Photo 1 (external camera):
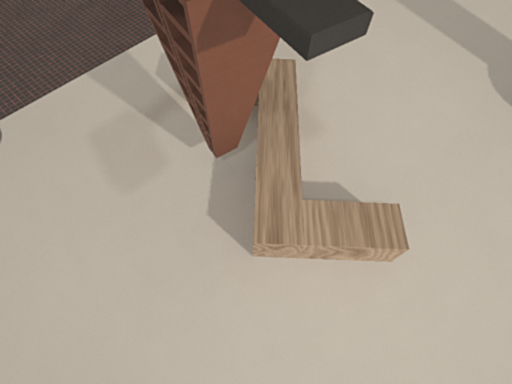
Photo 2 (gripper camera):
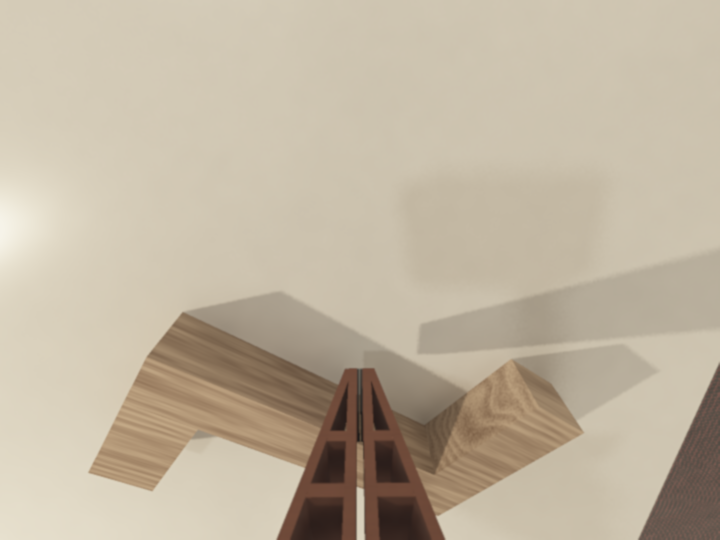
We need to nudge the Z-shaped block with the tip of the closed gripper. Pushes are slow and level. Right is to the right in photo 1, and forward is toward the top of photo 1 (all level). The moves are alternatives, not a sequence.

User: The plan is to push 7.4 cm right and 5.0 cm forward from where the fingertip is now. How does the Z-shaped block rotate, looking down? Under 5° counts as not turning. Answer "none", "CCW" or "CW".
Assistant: CW

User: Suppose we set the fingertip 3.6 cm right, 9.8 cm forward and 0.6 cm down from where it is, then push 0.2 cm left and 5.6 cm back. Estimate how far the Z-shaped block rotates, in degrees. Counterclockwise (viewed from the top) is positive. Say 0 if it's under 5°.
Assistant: 0

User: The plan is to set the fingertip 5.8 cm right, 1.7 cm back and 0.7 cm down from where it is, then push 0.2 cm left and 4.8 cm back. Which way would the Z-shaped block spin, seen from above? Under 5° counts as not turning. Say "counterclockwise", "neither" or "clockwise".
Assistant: clockwise

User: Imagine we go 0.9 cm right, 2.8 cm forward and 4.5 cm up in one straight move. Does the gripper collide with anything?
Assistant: No.

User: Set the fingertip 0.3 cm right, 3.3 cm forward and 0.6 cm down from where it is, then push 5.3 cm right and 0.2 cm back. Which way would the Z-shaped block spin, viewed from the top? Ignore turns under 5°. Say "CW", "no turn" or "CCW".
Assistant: CW

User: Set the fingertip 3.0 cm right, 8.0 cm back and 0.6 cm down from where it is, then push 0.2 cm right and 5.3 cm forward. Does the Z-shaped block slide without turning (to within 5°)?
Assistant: Yes.

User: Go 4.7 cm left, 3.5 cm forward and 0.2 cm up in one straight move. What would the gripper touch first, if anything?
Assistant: Nothing

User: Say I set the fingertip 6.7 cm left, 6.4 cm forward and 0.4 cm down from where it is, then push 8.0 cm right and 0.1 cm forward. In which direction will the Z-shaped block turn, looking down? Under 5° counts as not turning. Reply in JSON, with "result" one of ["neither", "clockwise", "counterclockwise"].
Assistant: {"result": "clockwise"}

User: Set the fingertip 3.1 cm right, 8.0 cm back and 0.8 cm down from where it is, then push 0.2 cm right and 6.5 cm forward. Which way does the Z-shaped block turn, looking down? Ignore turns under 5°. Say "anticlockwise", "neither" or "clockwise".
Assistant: neither

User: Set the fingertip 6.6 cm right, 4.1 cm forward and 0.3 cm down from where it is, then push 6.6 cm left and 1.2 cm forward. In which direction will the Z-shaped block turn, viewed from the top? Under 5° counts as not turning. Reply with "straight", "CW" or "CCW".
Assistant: CCW

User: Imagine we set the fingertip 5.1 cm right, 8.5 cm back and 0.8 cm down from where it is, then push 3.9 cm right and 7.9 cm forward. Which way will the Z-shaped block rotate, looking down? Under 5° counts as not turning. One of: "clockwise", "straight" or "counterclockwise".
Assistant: counterclockwise

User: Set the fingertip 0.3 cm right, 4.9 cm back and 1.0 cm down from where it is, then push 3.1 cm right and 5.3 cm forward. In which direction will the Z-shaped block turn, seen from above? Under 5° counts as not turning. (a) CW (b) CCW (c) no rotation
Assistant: b

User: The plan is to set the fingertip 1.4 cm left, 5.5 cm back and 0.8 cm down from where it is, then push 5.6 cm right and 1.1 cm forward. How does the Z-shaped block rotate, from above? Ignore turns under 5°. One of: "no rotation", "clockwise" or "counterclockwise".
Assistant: counterclockwise
